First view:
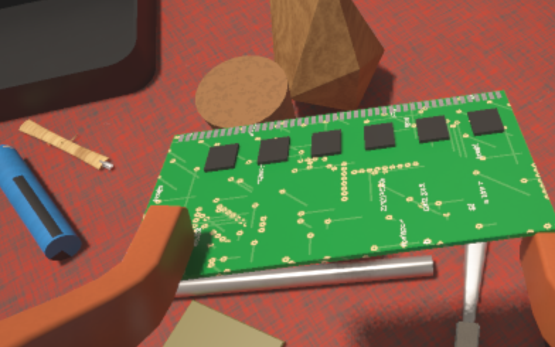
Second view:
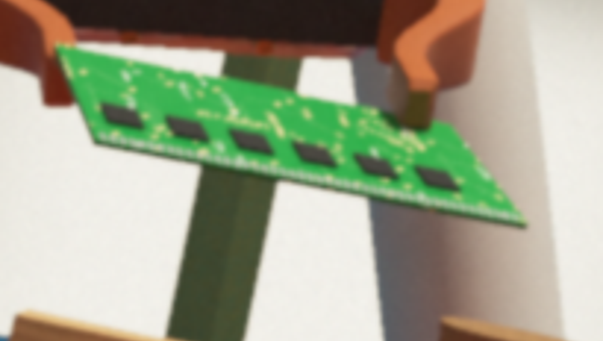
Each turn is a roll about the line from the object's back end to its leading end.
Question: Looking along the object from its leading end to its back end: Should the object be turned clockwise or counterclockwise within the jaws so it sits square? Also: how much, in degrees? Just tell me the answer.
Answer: 10° counterclockwise
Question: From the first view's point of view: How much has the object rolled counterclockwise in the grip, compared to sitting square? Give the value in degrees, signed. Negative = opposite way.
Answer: +10
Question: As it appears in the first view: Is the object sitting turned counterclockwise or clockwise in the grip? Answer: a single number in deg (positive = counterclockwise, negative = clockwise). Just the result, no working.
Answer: +10
